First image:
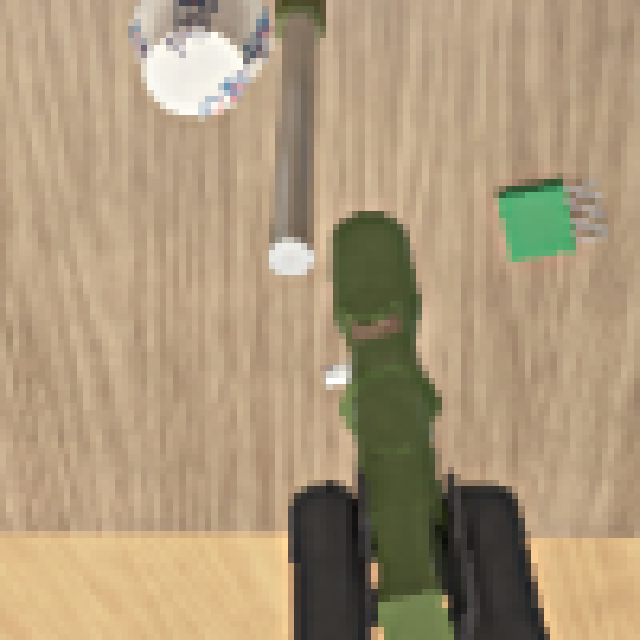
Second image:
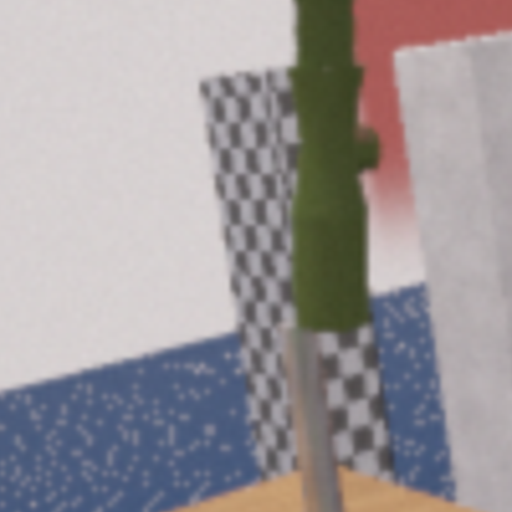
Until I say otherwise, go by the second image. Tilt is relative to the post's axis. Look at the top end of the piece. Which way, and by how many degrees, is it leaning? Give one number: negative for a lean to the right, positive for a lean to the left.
-7°
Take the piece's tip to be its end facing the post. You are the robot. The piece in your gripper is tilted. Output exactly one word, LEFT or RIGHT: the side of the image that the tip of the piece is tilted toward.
LEFT
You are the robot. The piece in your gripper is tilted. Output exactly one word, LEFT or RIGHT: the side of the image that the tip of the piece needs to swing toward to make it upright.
RIGHT
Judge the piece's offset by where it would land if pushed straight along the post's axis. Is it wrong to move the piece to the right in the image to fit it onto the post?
Yes
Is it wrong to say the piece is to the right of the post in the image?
No
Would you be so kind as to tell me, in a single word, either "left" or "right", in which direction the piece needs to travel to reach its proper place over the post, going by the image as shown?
left
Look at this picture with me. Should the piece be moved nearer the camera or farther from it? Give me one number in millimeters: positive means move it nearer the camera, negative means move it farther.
-8.9 mm
